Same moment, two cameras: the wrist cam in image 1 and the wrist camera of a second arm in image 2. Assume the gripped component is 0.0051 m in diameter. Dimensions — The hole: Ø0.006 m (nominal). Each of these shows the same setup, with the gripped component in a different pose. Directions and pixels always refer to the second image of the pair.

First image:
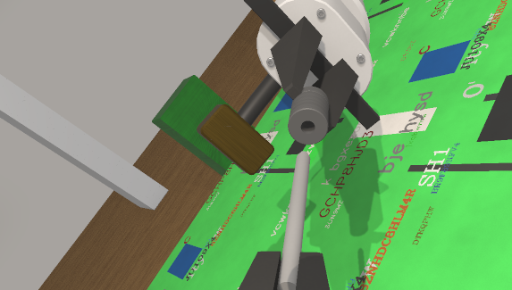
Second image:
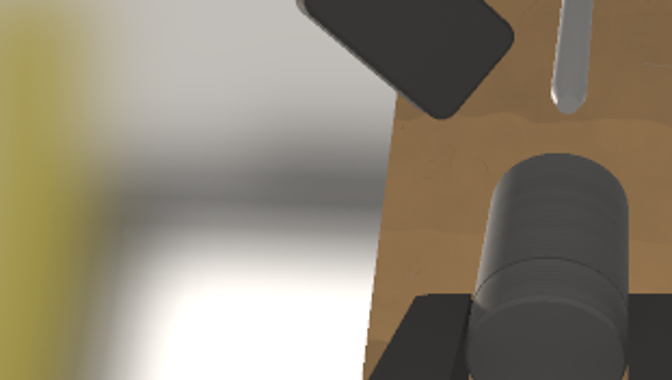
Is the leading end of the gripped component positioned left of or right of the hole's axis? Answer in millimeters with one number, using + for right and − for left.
0

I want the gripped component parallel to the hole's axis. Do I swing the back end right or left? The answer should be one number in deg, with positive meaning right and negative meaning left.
0

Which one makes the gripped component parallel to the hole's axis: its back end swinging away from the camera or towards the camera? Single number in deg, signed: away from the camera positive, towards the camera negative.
0

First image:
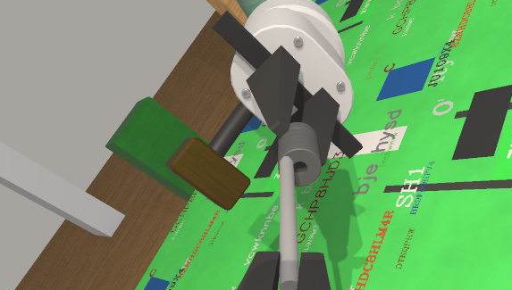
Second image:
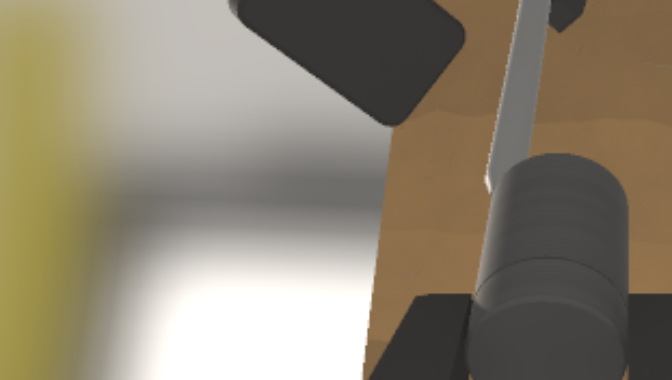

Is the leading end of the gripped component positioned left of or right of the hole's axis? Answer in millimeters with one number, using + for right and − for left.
-7

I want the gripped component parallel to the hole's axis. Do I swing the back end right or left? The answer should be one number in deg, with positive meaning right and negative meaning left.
0

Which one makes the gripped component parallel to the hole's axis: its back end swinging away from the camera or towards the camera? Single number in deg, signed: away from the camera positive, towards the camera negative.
0

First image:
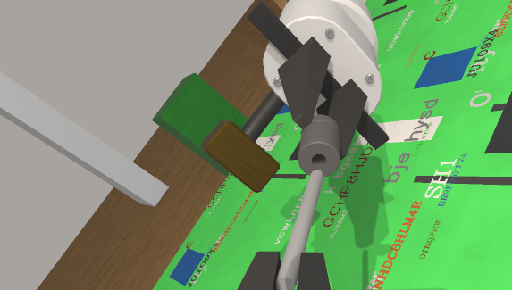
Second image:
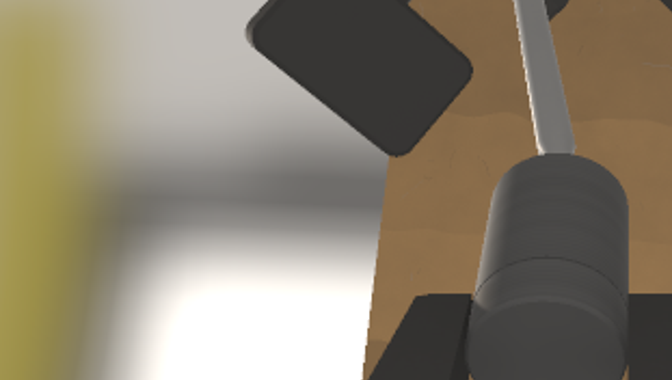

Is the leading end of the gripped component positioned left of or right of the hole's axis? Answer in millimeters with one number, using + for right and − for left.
-1

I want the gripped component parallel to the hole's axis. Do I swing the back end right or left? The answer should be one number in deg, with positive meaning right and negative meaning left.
9

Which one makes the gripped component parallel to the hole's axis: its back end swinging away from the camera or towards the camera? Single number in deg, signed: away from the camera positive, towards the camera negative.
-3

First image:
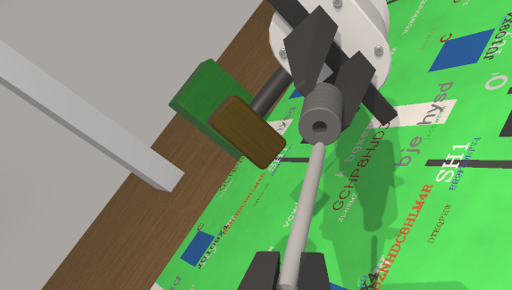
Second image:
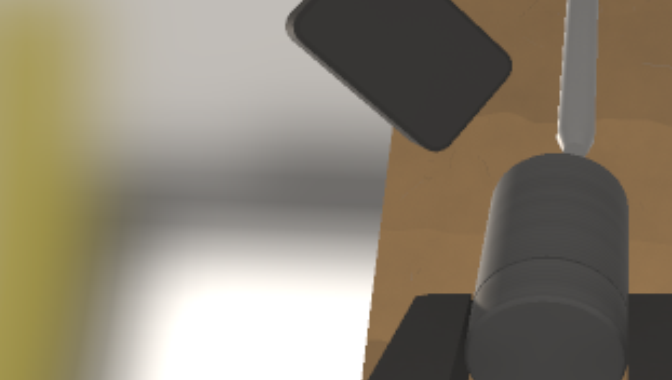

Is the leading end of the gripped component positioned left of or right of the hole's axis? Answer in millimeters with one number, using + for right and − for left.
1

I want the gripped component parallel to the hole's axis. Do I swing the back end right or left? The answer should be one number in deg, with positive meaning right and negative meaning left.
1

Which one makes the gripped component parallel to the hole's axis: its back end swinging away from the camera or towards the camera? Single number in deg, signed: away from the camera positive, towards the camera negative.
4

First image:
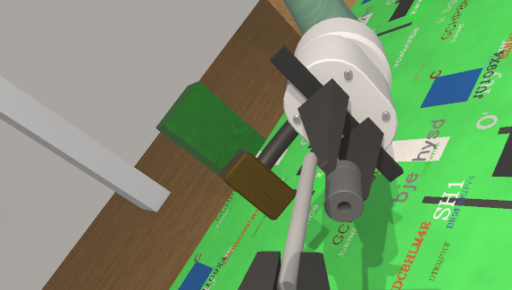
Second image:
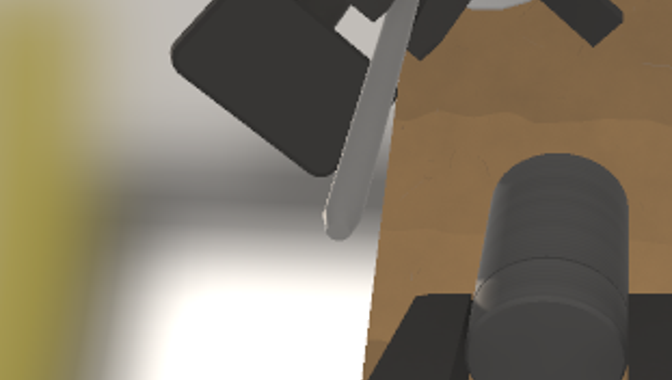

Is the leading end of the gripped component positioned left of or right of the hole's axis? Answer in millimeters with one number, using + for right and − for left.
-27

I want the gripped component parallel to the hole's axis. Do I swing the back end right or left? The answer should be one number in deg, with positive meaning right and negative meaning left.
3

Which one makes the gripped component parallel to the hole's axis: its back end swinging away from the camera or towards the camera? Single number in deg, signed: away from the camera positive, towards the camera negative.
1

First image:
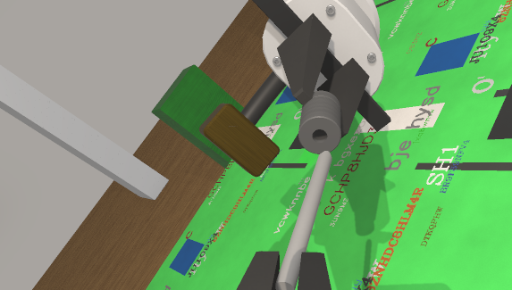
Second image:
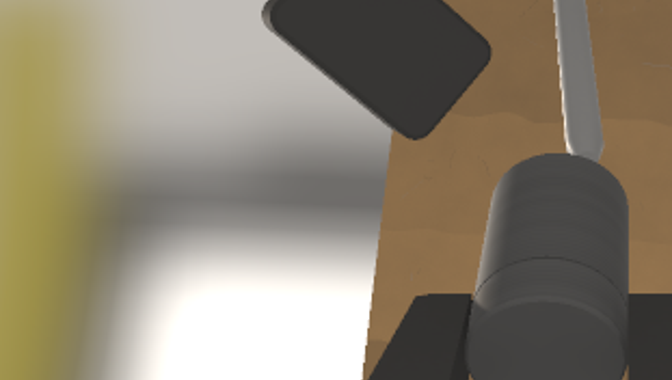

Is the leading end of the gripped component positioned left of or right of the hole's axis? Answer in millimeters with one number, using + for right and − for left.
3

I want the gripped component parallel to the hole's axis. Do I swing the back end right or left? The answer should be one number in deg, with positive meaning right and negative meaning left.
6

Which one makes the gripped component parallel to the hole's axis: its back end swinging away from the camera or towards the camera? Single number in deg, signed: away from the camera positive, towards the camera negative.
5
